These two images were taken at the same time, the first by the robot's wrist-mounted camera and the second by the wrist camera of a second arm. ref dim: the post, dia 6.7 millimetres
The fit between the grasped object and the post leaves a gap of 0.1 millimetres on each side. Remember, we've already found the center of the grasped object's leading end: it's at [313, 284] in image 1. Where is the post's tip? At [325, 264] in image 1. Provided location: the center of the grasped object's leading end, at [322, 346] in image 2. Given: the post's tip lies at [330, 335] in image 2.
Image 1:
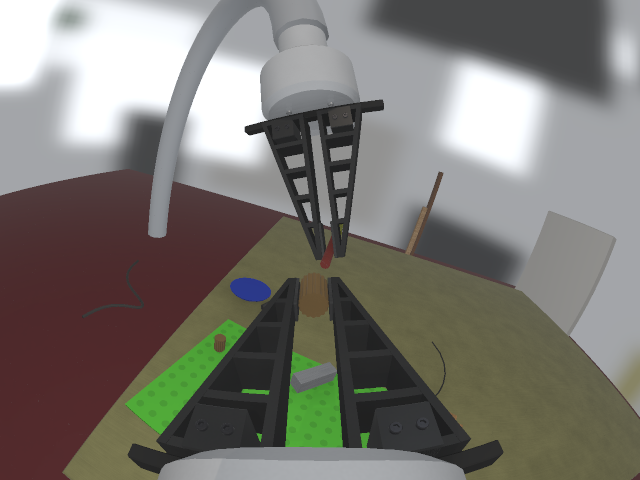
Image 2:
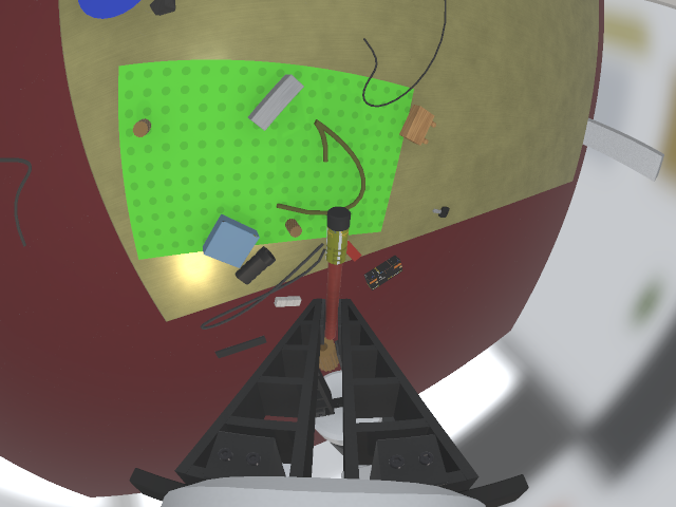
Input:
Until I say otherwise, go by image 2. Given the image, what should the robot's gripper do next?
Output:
Tilt the grasped object's back end 10.9° left and 2.1° toward the camera, pivoting on its leading end. Move the grasped object 4.4 mm right and 3.4 mm toward the camera. Then slide it straight on.
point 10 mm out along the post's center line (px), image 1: [322, 271]
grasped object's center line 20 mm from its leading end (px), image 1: [313, 302]
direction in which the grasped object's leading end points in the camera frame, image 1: [-0.01, -0.36, 0.93]
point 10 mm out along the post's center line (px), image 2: [329, 343]
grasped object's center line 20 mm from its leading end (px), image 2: [327, 359]
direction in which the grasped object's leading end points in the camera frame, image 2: [-0.13, -0.73, -0.67]
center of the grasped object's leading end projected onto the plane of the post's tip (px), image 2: [323, 330]
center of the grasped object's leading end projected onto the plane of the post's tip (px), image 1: [319, 269]
